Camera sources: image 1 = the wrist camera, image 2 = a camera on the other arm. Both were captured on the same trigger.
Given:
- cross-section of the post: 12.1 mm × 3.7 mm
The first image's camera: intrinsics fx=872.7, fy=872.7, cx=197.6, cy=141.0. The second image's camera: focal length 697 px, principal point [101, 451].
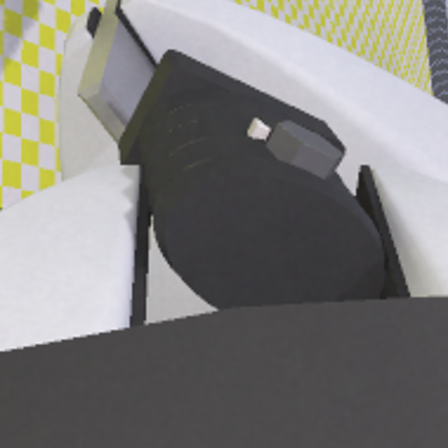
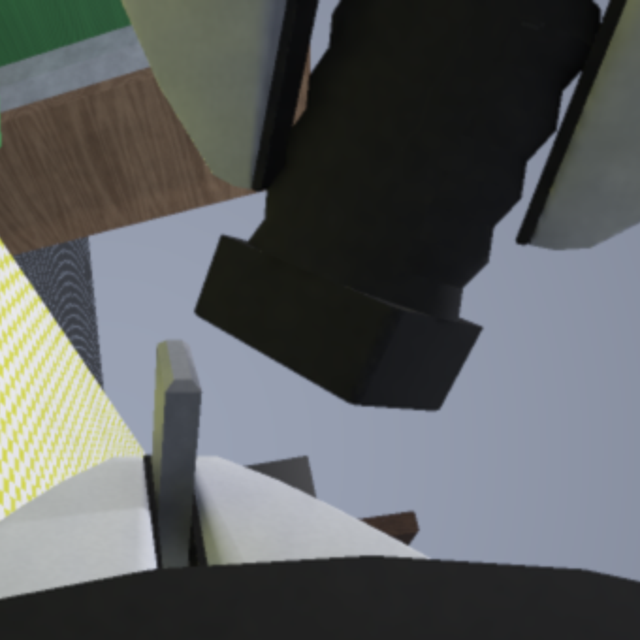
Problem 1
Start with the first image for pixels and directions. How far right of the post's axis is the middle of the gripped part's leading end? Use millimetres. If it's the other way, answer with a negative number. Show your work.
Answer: Leading end at [223, 135], post at [115, 126]
Gap along the axis ≈ 2.6 mm
Pushed straight on, it lands at [224, 123]
Its miss has a component of 106.7 px right
Scale that way ≈ 8.13 px/mm
Offset = 106.7 / 8.13 = 13.1 mm
So: +13.1
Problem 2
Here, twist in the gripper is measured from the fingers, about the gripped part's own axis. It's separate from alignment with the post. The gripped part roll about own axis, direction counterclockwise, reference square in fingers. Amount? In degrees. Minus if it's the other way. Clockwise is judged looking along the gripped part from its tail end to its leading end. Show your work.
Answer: Across its leading end, its midline runs from [197, 183] to [251, 85]
Square in the fingers, that would run from [221, 188] to [225, 79]
So it's rolled about 26° clockwise
So: -26
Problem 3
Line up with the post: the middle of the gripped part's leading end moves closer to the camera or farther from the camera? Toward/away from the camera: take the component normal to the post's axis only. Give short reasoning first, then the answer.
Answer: The first image: leading end at [223, 135], post at [115, 126]
The second image: leading end at [308, 359], post at [178, 358]
Let g be the gap along the axis, d the offset away from the first image's camera, and s the offset to the right in the first image
s ≈ 13.1 mm
In the first image it looks -2.0 mm out along the axis: 0.58 g + 0.81 d - 0.08 s = -2.0
In the second image it looks 0.5 mm out along the axis: 0.91 g - 0.34 d - 0.22 s = 0.5
Solving: g = 2.6 mm, d = -3.0 mm
So: Farther
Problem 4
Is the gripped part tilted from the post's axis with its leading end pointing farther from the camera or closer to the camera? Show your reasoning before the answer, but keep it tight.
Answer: Leading end at [223, 135]
30 mm back along its center line: [275, 251]
If it were straight, that would be at [212, 322]
The difference has a component of 67.5 px closer to the camera
At about 8.07 px/mm, that's 67.5 / 8.07 = 8.4 mm
Its tail end leans asin(8.4 / 30) = 16° that way, so its leading end points farther from the camera
So: Farther
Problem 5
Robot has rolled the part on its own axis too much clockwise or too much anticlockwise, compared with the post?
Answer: anticlockwise
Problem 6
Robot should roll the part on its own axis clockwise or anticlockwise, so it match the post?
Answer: clockwise
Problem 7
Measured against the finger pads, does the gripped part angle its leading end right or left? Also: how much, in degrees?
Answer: Left, 6°
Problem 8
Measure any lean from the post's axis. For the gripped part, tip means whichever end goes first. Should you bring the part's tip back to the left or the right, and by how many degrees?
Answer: The right, 8°
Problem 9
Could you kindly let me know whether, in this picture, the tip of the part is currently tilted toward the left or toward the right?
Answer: The tip is tilted toward the left.
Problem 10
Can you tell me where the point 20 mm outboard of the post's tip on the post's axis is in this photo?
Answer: [90, 234]
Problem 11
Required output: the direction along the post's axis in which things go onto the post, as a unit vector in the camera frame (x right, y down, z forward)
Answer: [0.06, -0.58, 0.81]
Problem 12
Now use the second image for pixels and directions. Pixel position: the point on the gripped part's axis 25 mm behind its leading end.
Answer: [428, 83]
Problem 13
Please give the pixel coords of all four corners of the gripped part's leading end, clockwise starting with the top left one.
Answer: [188, 312], [277, 327], [442, 413], [352, 406]
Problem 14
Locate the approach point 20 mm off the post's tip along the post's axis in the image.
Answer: [191, 158]
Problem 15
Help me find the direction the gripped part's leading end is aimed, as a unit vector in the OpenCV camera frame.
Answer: [-0.29, 0.87, 0.39]
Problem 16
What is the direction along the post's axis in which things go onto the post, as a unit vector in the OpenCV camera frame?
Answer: [0.00, 0.85, 0.53]
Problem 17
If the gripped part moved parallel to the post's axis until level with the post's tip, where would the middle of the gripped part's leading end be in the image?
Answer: [304, 383]
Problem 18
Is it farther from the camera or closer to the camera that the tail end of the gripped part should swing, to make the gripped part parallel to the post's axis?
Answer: Closer
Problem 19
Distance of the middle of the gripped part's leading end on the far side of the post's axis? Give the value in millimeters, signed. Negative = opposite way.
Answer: -3.4
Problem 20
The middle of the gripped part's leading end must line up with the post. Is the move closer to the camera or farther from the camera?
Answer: Farther
